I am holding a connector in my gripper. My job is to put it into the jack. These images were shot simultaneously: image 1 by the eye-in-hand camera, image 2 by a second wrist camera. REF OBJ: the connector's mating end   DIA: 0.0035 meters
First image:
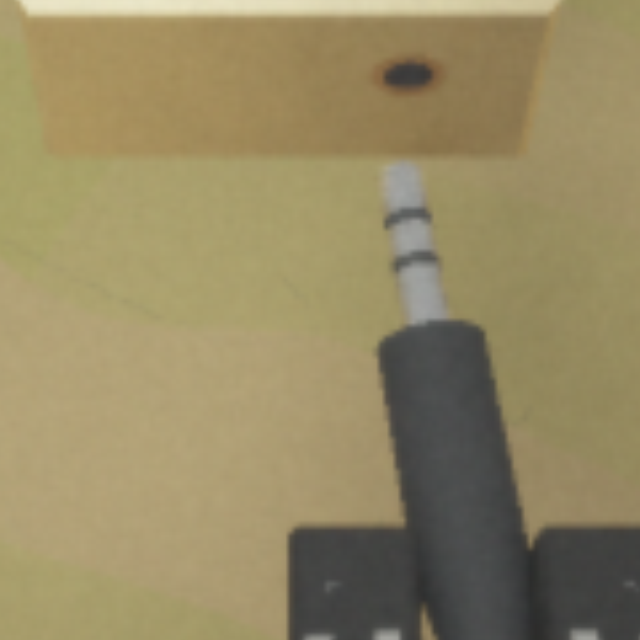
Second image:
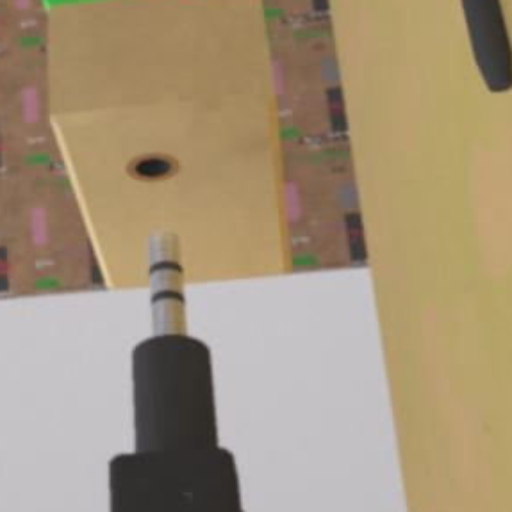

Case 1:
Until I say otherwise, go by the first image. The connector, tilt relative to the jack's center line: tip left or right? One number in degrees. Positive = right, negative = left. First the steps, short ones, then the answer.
Tip at [398, 168]
30 mm back along its center line: [474, 576]
If it were straight, that would be at [420, 579]
The difference has a component of 54.2 px right
At about 15.44 px/mm, that's 54.2 / 15.44 = 3.5 mm
Its back end leans asin(3.5 / 30) = 7° that way, so its tip points left
Answer: -7

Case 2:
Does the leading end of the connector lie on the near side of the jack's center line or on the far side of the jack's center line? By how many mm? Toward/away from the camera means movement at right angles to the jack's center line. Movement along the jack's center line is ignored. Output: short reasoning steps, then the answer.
The first image: tip at [398, 168], jack at [408, 75]
The second image: tip at [163, 236], jack at [152, 167]
Let g be the gap along the axis, d the offset away from the first image's camera, and s the offset to the right in the first image
s ≈ -1.2 mm
In the first image it looks 7.0 mm out along the axis: 0.85 g + 0.53 d = 7.0
In the second image it looks 0.6 mm across the axis (right is positive): 0.98 d - 0.18 s = 0.6
Solving: g = 8.0 mm, d = 0.4 mm
Answer: 0.4 mm to the far side

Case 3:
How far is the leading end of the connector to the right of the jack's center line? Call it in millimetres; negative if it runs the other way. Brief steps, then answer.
Tip at [398, 168], jack at [408, 75]
Gap along the axis ≈ 7.9 mm
Pushed straight in, it lands at [393, 79]
Its miss has a component of 15.4 px left
Scale that way ≈ 12.74 px/mm
Offset = 15.4 / 12.74 = 1.2 mm
Answer: -1.2

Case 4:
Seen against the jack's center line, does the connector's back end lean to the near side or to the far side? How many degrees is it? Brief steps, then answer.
If it were straight, the connector would be seen about 61° from end-on
It's seen about 62° from end-on
Its back end leans 62 - 61 = 1° to the far side, so its tip points to the near side
Answer: 1 deg to the far side
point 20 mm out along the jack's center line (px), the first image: [423, 315]
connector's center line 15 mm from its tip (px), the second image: [171, 364]
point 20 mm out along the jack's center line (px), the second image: [164, 339]
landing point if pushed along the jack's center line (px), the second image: [159, 172]

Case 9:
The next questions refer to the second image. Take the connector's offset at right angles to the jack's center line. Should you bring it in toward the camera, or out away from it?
In toward the camera

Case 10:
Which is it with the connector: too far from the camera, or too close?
Too far from the camera, 1.1 mm.
